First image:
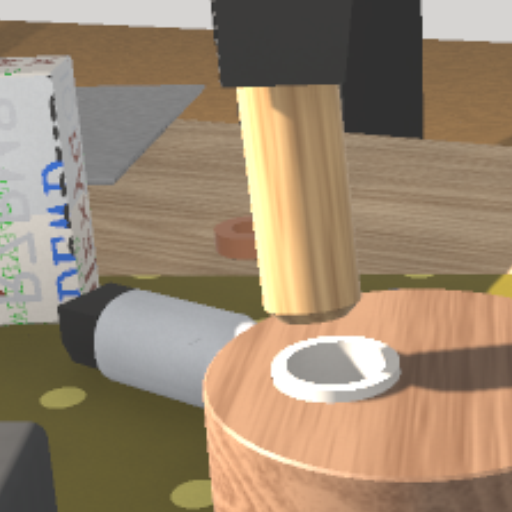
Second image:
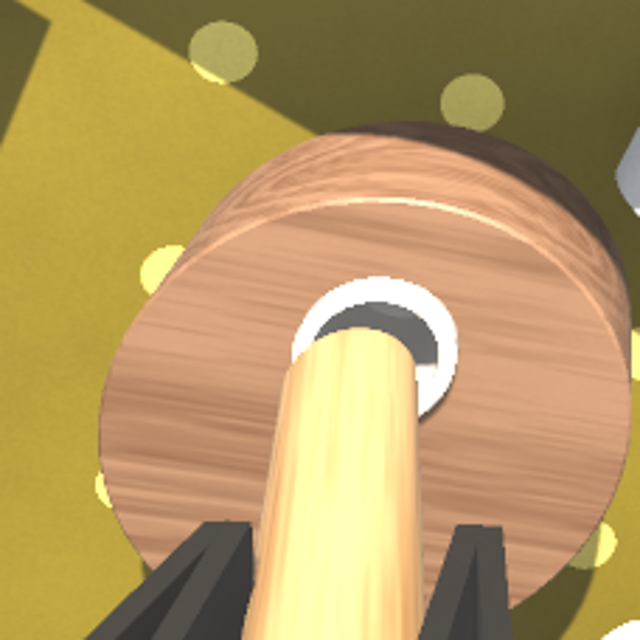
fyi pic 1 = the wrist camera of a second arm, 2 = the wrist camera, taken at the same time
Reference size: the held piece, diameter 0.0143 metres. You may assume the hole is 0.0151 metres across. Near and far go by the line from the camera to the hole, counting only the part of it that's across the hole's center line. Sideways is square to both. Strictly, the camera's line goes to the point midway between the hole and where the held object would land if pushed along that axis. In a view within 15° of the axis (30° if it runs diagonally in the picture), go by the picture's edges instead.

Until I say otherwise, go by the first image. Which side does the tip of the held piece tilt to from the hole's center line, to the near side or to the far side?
near side
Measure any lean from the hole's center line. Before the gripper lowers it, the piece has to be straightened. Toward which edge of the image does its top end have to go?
Right
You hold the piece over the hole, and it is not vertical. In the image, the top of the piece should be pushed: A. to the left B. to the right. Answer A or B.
B
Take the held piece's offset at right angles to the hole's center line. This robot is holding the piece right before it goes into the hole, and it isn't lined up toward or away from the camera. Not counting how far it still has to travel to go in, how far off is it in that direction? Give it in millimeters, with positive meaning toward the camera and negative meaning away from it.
+1 mm
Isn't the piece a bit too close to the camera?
Yes
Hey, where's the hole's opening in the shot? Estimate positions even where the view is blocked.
(336,362)
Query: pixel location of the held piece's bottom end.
(314,315)
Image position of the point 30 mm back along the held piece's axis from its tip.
(290,109)
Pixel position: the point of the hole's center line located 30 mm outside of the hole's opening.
(327,168)
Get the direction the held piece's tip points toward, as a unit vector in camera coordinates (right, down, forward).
[0.10, 0.98, 0.18]
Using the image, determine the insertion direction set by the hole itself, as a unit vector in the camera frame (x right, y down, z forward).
[0.03, 0.94, 0.35]
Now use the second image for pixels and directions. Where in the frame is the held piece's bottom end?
(351,378)
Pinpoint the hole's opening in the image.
(374,358)
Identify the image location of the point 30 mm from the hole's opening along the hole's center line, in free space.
(311,543)
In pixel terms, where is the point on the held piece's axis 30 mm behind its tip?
(339,563)
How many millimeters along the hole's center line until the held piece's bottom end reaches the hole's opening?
8 mm
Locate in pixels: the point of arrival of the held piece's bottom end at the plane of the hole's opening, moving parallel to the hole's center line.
(366,336)
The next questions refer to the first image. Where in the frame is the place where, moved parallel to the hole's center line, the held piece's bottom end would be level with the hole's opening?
(317,366)
